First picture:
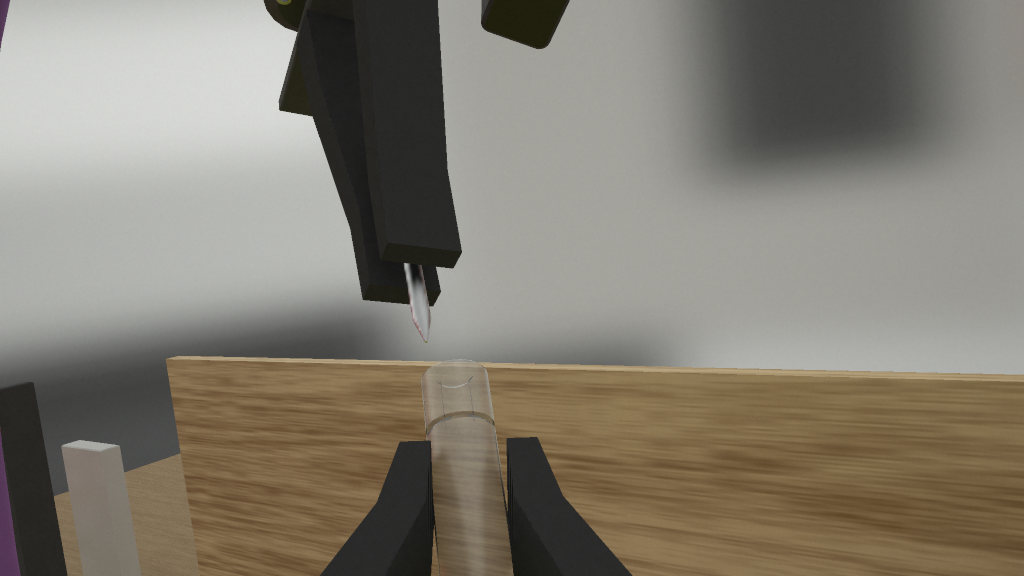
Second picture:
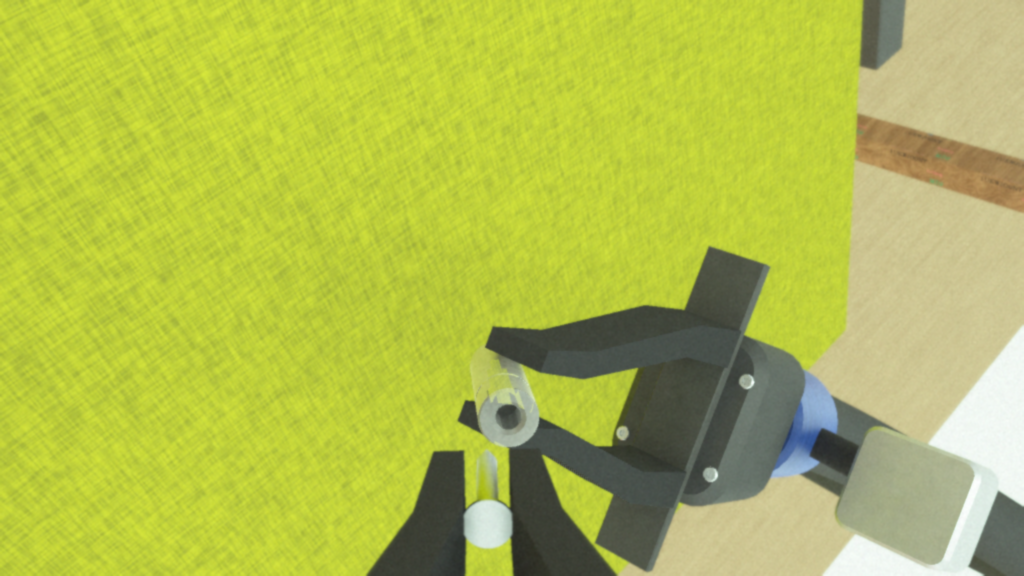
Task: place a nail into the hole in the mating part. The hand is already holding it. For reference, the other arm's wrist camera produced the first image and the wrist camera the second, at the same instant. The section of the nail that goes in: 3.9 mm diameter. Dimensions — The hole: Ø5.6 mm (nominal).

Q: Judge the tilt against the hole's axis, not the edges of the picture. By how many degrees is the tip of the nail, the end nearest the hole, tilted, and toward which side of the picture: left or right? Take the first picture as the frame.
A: 4° to the right
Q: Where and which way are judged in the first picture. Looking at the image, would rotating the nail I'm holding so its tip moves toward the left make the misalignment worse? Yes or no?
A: No
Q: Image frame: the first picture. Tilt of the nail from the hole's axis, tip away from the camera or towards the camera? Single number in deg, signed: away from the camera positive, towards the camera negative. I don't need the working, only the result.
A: -1
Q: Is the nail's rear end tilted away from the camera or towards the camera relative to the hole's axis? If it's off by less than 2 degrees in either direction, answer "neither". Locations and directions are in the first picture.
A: neither
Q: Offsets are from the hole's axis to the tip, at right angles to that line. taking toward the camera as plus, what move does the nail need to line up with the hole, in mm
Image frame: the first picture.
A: +4 mm
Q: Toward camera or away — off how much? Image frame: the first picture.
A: 4 mm away from the camera.
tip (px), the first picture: (426, 342)
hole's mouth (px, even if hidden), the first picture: (454, 376)
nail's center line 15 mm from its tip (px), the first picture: (415, 285)
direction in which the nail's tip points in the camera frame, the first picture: [0.20, 0.77, -0.60]
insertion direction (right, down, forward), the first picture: [0.13, 0.80, -0.59]
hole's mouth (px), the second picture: (508, 418)
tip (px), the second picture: (486, 450)
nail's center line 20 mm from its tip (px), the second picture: (487, 495)
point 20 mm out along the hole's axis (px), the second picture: (517, 450)
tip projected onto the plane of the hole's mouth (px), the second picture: (483, 432)
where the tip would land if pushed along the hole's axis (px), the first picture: (430, 389)
